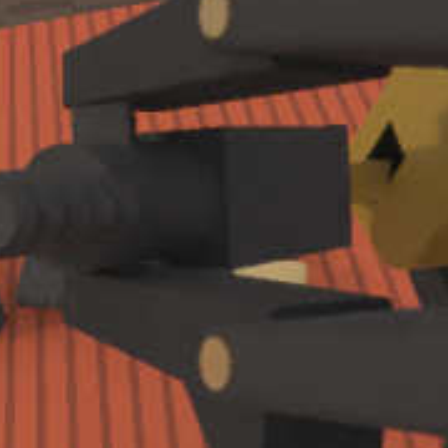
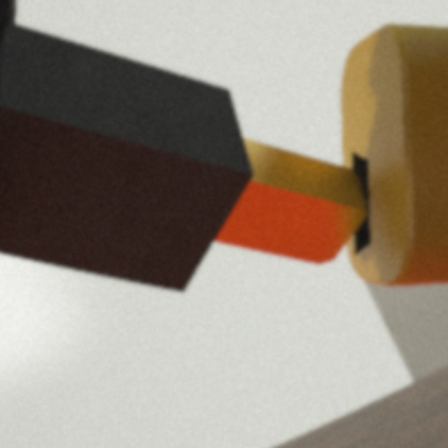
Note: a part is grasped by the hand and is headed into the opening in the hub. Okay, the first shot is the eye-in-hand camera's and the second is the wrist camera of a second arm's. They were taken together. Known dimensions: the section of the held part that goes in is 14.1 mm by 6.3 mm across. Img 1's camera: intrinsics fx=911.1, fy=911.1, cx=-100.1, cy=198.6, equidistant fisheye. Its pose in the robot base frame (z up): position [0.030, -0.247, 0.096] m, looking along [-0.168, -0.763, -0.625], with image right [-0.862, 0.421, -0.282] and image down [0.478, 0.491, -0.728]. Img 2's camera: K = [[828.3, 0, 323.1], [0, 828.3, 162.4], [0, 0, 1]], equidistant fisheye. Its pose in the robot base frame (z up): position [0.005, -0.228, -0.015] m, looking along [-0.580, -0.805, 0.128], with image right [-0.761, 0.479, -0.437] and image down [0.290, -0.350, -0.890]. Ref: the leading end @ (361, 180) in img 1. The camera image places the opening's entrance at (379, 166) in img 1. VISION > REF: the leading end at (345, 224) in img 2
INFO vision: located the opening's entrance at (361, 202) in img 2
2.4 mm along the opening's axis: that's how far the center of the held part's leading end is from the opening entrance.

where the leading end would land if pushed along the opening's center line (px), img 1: (371, 179)
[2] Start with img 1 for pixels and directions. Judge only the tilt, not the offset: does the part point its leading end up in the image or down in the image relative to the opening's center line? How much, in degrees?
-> up, 1 degree
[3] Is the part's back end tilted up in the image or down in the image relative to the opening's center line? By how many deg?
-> down, 1 degree
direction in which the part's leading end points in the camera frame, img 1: [0.85, -0.06, 0.52]
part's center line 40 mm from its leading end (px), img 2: (62, 153)
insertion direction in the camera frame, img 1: [0.98, -0.04, 0.21]
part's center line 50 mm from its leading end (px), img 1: (167, 198)
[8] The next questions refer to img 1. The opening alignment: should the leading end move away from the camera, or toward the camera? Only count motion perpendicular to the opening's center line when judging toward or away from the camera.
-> toward
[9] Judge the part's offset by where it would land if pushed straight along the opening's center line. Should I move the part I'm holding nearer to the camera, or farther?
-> I should move it nearer.
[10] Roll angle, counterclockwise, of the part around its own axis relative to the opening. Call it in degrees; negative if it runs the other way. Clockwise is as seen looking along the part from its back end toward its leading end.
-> -43
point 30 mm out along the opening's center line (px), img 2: (142, 206)
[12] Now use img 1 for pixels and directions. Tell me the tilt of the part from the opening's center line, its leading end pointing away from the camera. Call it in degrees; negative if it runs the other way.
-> 19
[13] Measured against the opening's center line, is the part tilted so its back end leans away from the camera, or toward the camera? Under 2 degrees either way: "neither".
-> toward
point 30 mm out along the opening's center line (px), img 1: (233, 171)
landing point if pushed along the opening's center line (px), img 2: (362, 224)
